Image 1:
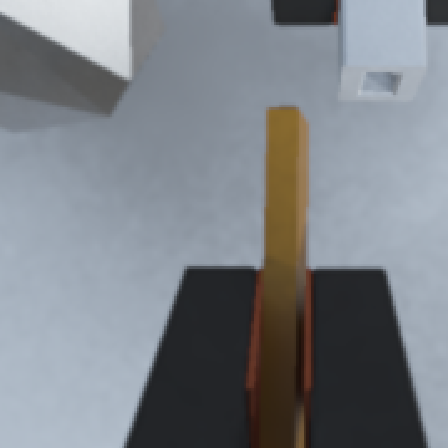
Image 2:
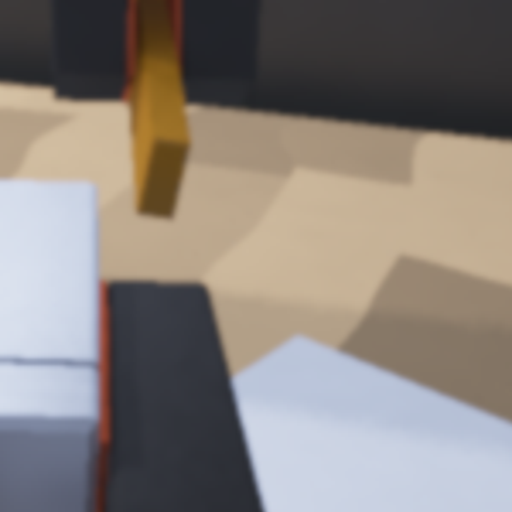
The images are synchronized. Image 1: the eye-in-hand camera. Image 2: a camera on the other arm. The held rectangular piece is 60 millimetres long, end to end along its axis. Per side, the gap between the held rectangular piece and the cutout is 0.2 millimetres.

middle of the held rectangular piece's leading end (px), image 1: (288, 114)
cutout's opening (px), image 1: (379, 84)
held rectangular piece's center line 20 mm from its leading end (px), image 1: (286, 278)
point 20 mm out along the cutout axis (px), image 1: (382, 236)
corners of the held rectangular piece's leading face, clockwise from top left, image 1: (266, 105), (298, 105), (308, 121), (279, 122)
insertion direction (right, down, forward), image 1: [0.01, -0.95, 0.31]
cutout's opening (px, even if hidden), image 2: (41, 249)
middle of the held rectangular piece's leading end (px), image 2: (163, 181)
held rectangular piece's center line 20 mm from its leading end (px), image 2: (152, 89)
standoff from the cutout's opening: 5 mm
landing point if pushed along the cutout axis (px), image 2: (166, 213)
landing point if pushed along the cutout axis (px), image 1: (289, 73)
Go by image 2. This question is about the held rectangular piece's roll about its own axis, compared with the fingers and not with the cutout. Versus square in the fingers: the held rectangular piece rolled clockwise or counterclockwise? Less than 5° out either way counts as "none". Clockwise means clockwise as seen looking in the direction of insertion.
counterclockwise
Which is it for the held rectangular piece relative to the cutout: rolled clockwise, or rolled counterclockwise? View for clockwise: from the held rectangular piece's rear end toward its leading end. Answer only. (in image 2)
counterclockwise
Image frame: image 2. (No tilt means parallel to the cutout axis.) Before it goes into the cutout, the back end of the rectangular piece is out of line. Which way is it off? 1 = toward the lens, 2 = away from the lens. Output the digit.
2
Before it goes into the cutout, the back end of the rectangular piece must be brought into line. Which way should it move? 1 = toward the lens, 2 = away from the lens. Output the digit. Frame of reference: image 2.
1
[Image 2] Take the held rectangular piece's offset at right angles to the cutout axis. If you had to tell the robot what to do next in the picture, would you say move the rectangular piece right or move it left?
I'd say move it left.
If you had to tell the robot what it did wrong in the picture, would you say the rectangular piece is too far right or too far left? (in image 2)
I'd say it's too far right.
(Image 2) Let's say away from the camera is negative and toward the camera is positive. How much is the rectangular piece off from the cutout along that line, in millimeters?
+4 mm
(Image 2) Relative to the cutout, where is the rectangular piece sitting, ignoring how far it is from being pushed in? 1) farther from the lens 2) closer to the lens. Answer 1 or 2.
2
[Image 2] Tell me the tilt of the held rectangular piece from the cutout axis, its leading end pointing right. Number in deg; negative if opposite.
0
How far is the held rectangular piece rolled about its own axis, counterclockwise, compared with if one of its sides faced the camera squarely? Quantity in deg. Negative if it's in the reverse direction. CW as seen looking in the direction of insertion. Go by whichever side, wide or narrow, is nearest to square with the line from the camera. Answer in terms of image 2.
17
